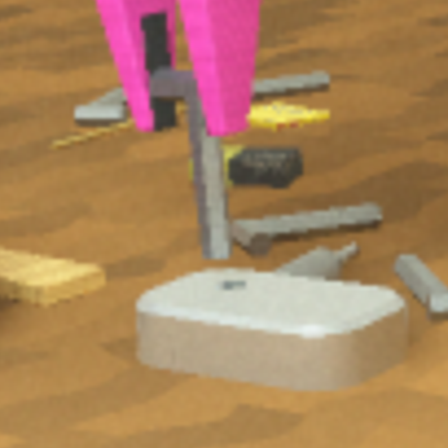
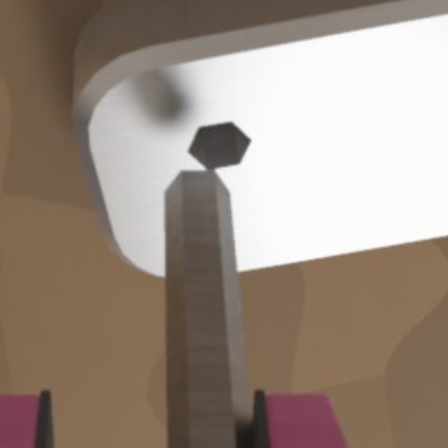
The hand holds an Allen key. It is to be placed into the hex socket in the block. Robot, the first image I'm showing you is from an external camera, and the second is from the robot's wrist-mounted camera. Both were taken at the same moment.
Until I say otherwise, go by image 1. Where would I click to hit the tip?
[218, 256]
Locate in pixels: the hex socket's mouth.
[231, 284]
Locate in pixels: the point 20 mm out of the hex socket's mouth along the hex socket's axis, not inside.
[226, 204]
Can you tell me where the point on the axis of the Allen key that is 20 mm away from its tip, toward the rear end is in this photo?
[209, 175]
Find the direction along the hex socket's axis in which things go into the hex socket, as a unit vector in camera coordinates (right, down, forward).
[0.06, 0.92, 0.38]
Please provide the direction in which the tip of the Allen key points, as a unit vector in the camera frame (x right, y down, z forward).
[0.11, 0.93, 0.35]
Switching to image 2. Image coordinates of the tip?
[197, 188]
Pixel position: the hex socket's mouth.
[219, 146]
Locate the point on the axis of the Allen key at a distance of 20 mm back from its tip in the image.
[204, 327]
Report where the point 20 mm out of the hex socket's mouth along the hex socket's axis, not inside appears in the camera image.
[240, 268]
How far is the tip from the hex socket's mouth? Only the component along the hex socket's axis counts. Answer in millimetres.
7 mm
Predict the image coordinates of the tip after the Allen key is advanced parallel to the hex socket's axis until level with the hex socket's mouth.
[192, 151]
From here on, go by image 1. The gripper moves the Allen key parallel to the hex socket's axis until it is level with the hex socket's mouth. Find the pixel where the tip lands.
[219, 283]
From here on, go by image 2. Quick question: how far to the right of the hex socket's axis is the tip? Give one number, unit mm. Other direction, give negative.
-3
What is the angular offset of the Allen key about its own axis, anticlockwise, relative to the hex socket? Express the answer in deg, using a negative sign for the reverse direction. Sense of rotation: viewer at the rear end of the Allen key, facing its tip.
-10
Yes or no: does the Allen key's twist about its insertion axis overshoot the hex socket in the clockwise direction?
Yes
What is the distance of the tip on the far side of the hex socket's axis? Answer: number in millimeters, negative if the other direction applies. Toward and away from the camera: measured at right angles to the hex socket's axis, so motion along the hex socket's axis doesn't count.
0
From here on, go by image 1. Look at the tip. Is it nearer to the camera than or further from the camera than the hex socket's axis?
further
